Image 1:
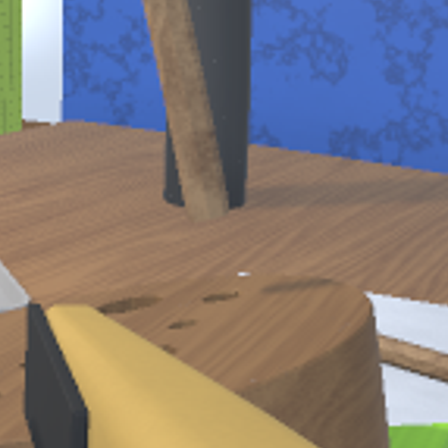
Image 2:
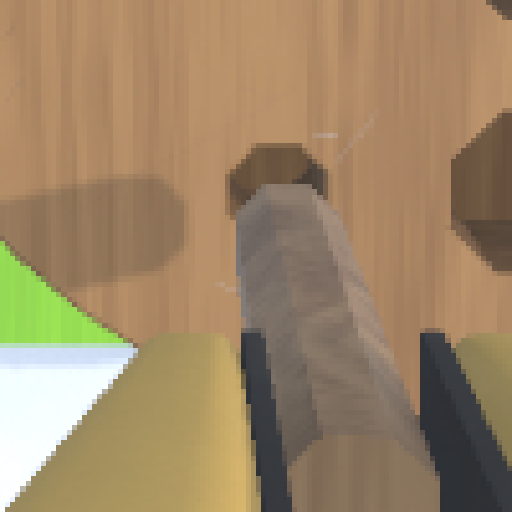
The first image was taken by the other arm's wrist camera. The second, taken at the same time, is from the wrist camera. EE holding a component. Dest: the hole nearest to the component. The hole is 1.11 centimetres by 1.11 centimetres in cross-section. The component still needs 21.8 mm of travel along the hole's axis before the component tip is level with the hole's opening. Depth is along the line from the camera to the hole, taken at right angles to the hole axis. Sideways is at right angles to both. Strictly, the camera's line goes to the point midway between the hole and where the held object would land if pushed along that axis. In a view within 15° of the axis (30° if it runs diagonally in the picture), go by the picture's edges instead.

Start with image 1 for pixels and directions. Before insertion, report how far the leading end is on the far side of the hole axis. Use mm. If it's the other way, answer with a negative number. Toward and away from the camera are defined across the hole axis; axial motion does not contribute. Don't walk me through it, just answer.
0.0
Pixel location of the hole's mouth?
(222,296)
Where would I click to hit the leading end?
(208,216)
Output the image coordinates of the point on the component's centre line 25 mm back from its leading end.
(191,124)
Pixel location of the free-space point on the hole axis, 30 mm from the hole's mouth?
(203,186)
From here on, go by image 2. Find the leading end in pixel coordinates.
(286,235)
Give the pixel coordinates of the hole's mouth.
(277,194)
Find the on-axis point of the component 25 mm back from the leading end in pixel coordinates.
(301,294)
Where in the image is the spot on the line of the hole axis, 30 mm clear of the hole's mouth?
(291,253)
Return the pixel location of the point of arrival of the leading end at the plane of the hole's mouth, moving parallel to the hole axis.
(276,194)
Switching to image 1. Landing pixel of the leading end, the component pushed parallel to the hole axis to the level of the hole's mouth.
(222,296)
